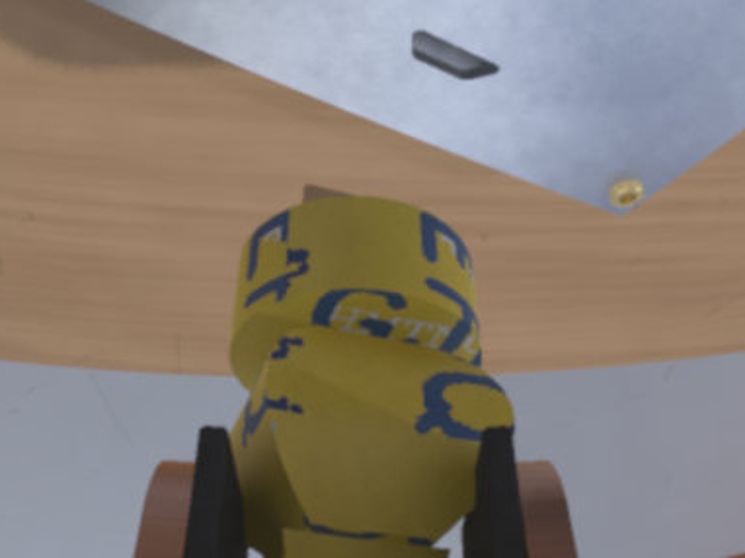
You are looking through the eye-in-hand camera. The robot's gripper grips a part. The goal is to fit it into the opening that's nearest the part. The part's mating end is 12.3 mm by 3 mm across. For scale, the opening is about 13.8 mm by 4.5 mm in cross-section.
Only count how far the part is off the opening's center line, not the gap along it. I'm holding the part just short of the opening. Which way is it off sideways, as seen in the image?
Left.
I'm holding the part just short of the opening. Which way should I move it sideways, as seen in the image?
Right.
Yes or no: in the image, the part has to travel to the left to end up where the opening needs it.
No
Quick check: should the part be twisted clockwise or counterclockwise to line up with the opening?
clockwise
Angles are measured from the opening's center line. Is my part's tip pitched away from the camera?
Yes.
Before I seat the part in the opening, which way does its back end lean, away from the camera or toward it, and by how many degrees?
Toward the camera, by 11.0 degrees.
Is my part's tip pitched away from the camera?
Yes.
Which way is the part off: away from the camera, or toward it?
toward
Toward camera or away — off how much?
2.3 mm toward the camera.
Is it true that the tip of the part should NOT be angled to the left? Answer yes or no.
no
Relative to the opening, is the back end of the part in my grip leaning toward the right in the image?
No
